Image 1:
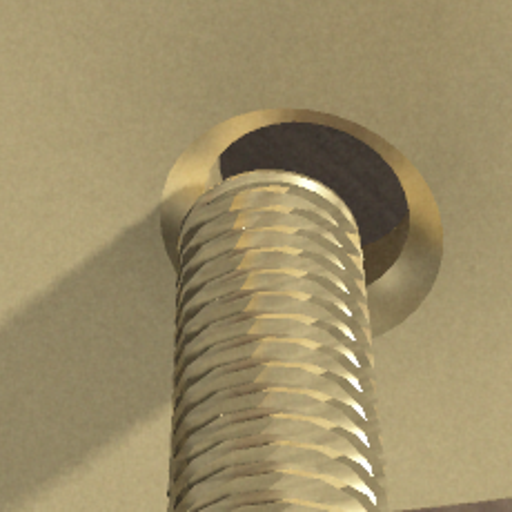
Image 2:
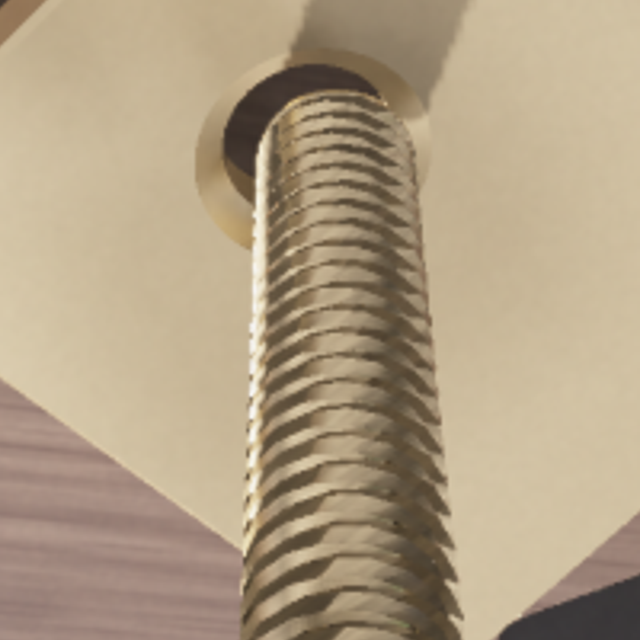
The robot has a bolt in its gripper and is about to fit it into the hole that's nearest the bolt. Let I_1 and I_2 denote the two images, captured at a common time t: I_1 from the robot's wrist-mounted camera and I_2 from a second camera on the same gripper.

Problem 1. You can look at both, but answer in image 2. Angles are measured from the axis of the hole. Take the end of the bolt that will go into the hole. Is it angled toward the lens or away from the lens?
Toward the lens

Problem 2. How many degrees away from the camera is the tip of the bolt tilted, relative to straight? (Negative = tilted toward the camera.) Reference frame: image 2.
-2°

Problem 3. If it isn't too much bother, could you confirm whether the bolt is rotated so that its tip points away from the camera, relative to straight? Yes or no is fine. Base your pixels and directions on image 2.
No

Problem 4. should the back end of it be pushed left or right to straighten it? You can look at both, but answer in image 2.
right

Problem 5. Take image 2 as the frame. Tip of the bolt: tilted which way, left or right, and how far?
10° to the right

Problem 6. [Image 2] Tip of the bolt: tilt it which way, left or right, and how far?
10° to the left

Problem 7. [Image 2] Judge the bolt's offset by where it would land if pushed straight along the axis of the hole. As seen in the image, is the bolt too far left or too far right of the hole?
Too far right
